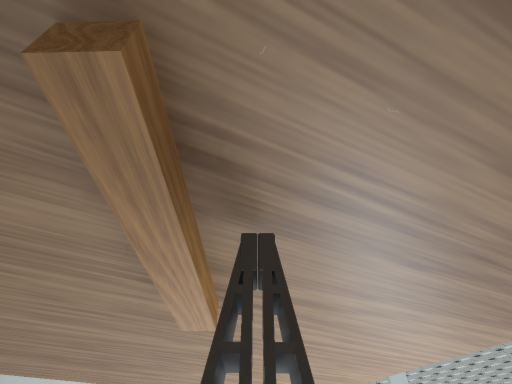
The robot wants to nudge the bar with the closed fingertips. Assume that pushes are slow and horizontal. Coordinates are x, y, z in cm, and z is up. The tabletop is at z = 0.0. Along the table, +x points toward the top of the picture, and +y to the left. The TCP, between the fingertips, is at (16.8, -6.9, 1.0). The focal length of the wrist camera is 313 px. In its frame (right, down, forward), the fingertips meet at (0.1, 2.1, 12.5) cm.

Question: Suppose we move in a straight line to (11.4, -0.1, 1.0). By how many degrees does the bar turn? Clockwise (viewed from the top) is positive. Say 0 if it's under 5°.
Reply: 28

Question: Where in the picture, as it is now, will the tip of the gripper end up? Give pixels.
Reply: (127, 299)

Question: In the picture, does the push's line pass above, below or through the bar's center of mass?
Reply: Below it

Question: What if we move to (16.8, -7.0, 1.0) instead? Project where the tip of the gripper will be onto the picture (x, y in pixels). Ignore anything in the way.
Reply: (260, 244)

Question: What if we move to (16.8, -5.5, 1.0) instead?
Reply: (222, 243)

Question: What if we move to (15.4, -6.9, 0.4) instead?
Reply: (257, 251)

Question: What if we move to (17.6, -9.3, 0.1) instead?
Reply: (317, 214)

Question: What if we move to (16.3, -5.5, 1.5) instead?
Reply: (221, 261)
